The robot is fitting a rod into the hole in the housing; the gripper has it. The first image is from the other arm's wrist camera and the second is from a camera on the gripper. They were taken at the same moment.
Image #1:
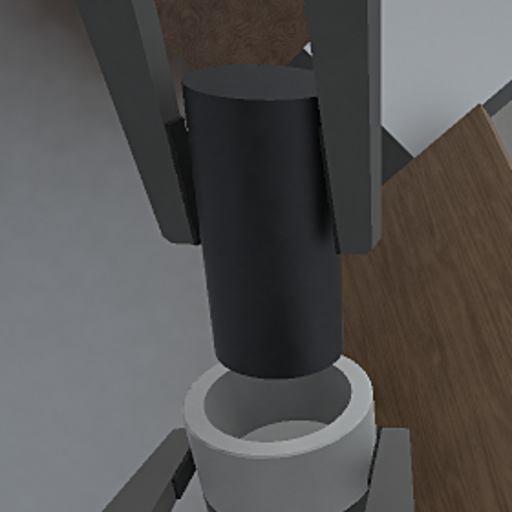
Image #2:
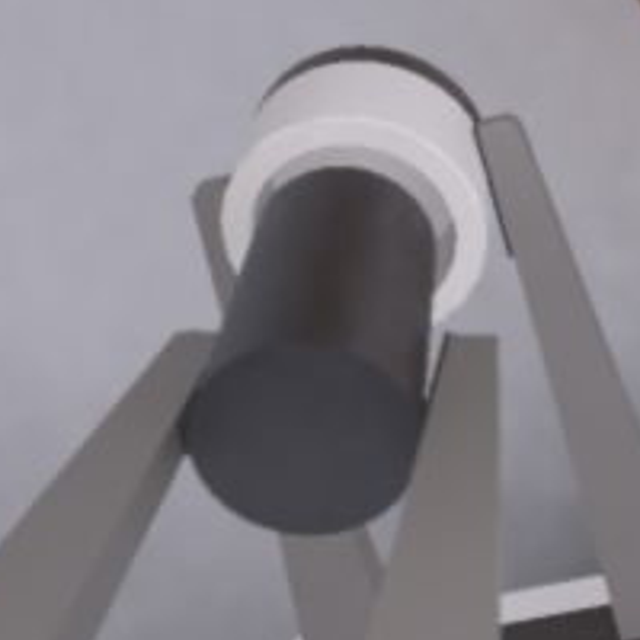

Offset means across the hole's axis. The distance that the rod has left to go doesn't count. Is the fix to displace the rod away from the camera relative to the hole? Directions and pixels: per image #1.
No
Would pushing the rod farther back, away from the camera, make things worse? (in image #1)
Yes
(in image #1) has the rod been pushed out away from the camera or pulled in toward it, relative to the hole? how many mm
pushed out away from the camera, 2.7 mm
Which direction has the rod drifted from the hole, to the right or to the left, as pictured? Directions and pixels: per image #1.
It has drifted to the right.
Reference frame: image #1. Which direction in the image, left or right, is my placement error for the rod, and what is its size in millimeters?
Right, 1.7 mm
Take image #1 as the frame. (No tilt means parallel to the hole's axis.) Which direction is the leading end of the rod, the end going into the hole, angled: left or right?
left
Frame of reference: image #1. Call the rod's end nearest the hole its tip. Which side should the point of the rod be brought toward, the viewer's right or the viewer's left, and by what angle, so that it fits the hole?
The viewer's right, 4.3°
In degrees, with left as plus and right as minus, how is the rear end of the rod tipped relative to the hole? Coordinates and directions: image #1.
-4.3°
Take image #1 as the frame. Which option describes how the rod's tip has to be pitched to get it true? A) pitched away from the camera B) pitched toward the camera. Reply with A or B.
A
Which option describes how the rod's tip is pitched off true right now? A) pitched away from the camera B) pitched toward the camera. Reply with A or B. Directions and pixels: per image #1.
B
